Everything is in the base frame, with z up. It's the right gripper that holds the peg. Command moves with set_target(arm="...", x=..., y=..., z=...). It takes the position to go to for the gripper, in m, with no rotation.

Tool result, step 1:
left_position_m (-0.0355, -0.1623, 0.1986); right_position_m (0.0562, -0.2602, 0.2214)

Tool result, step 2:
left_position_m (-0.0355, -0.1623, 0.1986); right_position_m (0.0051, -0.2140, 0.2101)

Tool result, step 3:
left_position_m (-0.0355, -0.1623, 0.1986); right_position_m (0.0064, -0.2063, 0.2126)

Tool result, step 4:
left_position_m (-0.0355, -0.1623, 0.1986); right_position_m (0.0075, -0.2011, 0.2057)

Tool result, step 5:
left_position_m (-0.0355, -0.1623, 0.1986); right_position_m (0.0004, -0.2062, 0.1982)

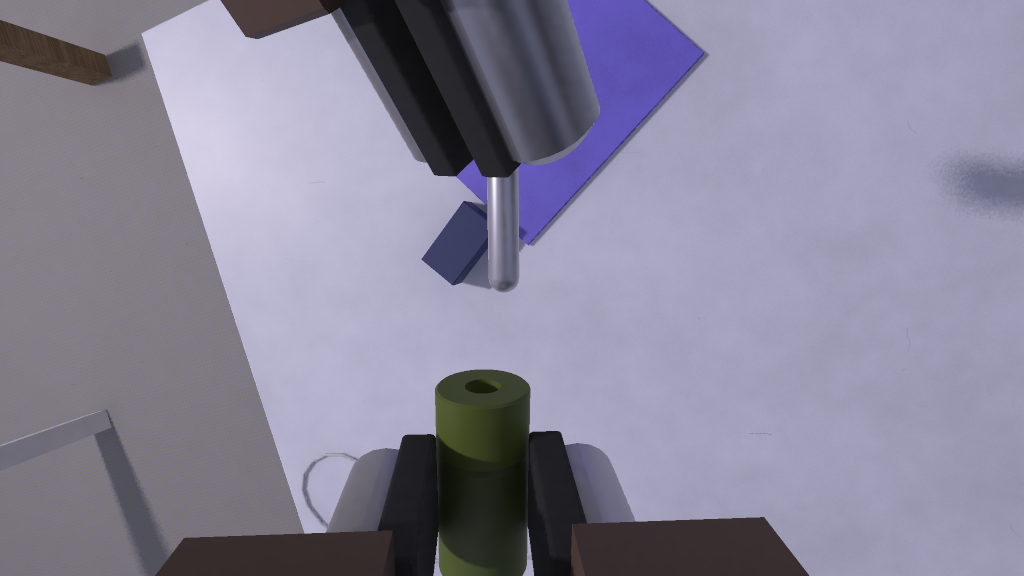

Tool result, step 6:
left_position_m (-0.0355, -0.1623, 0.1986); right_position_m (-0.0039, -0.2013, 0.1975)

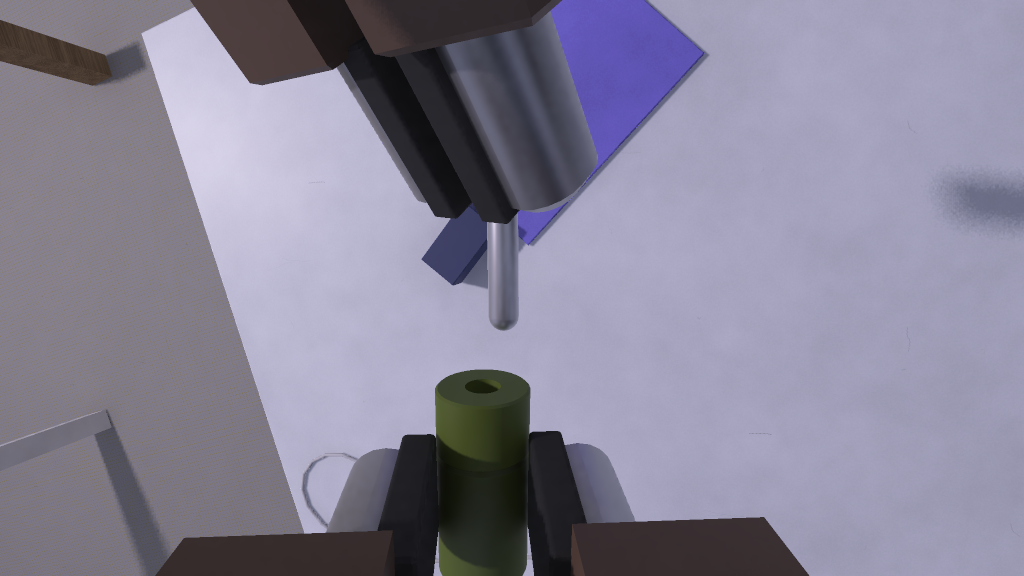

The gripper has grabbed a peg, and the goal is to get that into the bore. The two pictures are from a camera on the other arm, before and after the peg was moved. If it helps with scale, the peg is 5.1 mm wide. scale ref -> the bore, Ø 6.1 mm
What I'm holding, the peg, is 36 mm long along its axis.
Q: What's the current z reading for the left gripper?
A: 0.1986 m
